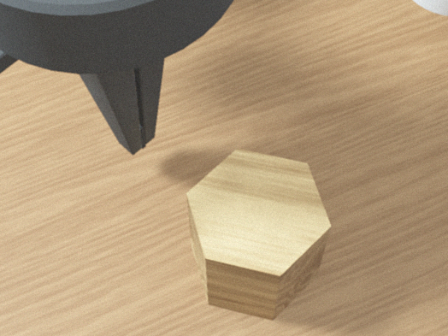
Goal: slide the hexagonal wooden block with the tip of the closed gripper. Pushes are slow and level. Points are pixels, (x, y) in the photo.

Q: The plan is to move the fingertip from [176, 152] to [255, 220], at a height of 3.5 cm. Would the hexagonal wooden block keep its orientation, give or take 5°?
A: Yes
